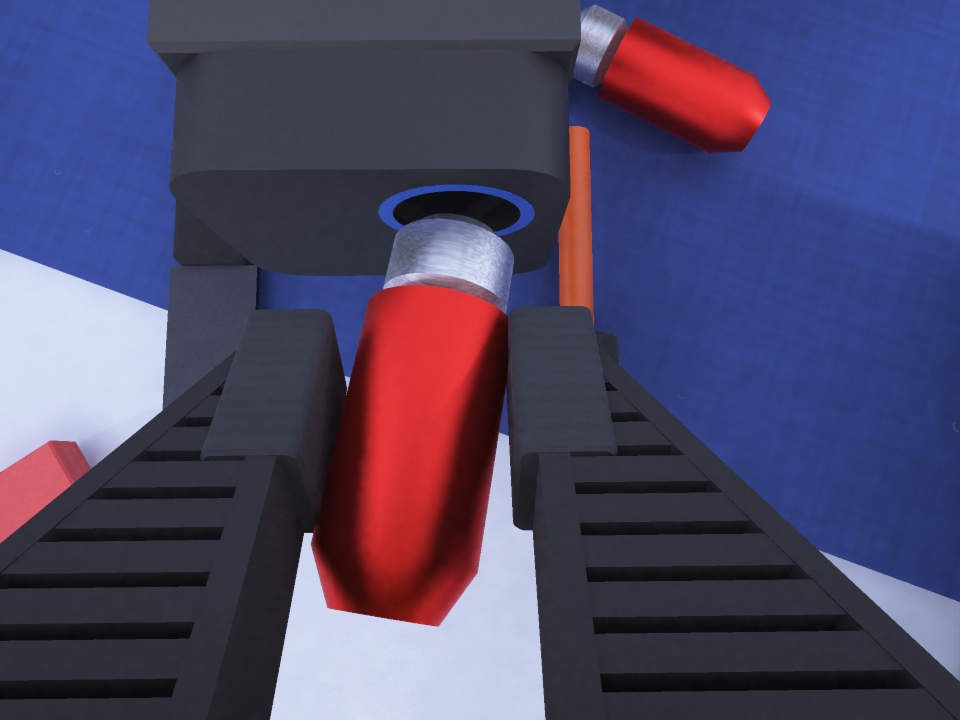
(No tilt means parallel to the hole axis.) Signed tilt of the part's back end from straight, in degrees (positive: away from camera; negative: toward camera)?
-12°
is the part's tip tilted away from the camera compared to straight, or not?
yes
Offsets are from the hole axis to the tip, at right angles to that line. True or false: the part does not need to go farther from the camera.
True
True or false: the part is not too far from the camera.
False
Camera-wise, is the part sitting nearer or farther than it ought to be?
farther
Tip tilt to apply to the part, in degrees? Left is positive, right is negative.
+10°
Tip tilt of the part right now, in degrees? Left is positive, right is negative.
-10°
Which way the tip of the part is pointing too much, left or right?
It points too much to the right.
